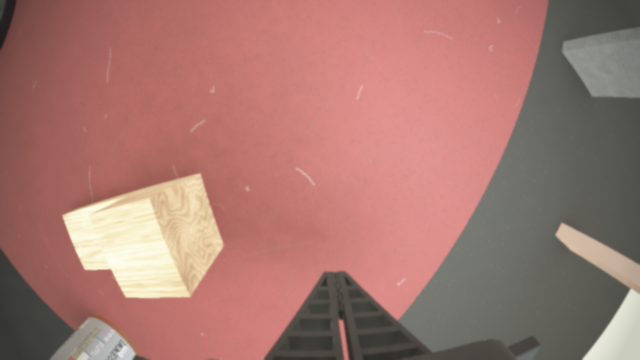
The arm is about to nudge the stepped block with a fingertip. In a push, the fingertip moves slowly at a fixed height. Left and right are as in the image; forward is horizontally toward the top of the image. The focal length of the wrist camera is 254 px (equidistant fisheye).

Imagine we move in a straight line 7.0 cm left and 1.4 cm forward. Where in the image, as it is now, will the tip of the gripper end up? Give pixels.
(184, 244)

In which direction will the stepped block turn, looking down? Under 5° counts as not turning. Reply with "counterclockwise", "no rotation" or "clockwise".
no rotation

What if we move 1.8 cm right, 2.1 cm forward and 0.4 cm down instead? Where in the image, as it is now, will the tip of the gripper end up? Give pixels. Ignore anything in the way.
(376, 229)

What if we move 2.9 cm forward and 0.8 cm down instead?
(334, 209)
